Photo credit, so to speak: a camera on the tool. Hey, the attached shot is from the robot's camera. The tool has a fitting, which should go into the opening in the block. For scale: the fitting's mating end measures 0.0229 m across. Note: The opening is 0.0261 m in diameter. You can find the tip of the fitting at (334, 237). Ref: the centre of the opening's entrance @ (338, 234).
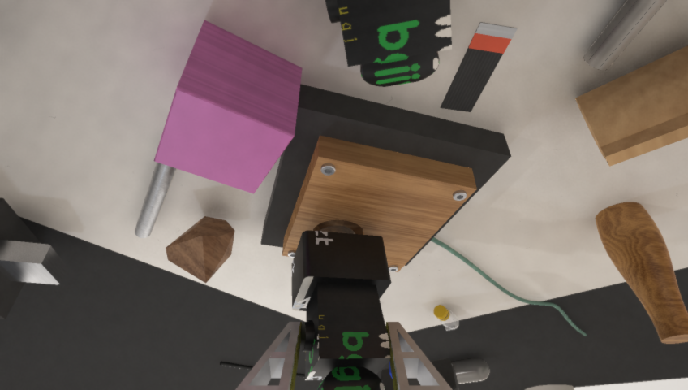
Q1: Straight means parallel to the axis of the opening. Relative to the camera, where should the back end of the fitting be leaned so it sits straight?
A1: Away from the camera

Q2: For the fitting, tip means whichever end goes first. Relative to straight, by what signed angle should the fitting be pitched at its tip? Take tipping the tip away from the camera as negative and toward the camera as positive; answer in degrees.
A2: +4°

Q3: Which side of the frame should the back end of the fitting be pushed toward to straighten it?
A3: Left

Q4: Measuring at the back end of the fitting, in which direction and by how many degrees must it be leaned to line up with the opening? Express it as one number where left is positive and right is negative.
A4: +6°

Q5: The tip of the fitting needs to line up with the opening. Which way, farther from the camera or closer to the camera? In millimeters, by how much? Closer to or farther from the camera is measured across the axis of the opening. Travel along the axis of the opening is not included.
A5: closer, 1.4 mm
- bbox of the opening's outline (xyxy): [313, 220, 363, 246]
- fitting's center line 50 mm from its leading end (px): (343, 332)
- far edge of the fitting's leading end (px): (334, 249)
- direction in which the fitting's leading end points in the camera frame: [-0.10, -0.76, 0.64]
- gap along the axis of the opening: 1.4 mm
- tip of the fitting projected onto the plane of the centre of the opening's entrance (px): (334, 235)
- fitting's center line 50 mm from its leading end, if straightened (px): (332, 335)
